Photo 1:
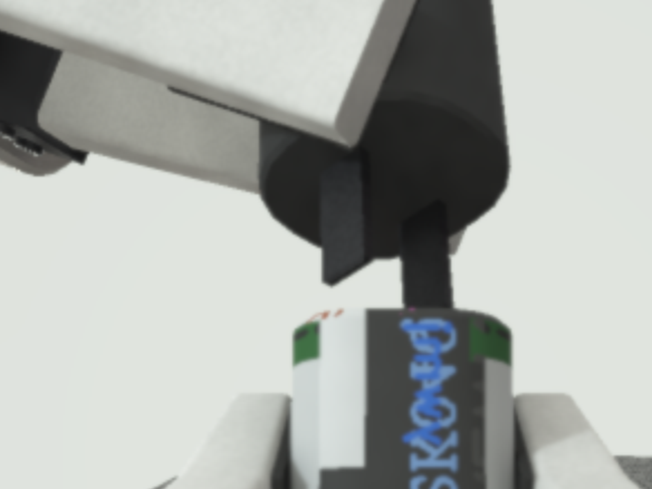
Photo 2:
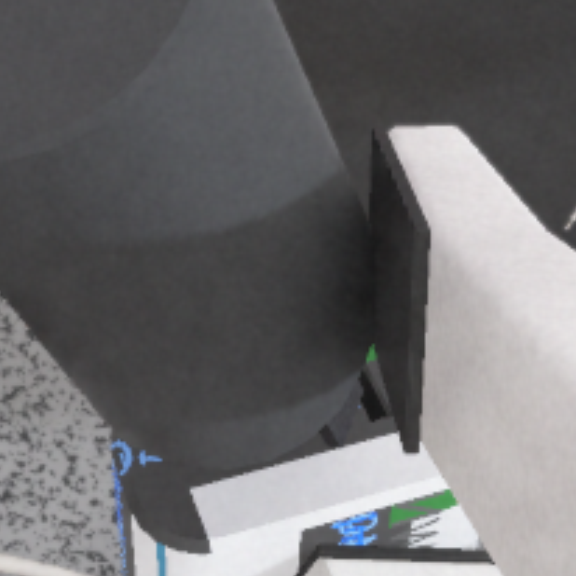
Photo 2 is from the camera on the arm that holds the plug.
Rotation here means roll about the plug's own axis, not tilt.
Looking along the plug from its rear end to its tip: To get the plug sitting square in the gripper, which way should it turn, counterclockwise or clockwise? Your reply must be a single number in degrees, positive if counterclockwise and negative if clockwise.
24
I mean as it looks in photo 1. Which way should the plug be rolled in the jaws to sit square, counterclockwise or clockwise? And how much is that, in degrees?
24 degrees clockwise
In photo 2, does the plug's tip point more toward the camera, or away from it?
Away
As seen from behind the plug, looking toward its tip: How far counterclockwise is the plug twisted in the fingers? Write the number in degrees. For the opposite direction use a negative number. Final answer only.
-24
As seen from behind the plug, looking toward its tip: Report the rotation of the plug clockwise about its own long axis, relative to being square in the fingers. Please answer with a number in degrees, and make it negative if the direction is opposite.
24
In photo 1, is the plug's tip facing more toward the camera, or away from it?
Toward
